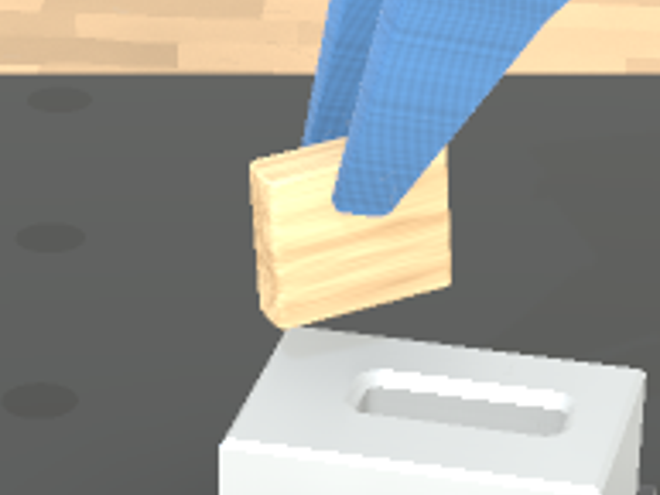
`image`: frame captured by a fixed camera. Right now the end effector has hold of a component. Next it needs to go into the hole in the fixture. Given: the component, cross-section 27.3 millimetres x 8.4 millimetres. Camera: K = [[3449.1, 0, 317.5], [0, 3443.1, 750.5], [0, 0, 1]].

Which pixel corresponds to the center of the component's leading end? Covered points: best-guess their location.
(356, 297)

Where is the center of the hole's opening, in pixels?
(461, 402)

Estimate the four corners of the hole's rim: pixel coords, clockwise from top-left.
(368, 373), (569, 399), (556, 432), (352, 405)

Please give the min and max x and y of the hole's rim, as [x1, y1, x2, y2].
[352, 373, 569, 432]

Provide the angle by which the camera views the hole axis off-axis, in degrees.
62

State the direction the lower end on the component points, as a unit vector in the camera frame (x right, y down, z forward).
[0.06, 0.80, 0.59]

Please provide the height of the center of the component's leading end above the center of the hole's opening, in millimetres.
7.3

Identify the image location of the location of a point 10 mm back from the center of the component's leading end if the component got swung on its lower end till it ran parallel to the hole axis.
(358, 233)

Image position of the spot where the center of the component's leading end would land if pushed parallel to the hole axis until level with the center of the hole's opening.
(355, 343)

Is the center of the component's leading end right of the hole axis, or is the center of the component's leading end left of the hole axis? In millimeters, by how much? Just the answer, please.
15.3 mm left

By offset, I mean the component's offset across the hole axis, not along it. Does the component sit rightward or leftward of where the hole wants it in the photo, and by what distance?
Leftward, 15.3 mm

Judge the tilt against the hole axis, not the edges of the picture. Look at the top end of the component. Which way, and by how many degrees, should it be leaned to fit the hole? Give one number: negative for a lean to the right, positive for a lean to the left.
-4°

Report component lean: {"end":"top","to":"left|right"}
{"end":"top","to":"left"}

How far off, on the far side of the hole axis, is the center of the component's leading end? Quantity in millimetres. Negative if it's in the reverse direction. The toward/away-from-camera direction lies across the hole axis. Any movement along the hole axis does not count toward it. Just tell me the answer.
17.2

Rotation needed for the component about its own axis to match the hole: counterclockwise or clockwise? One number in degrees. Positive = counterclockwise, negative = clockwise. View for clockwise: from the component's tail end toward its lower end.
-38

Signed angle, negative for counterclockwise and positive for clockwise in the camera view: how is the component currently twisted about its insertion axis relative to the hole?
-38°
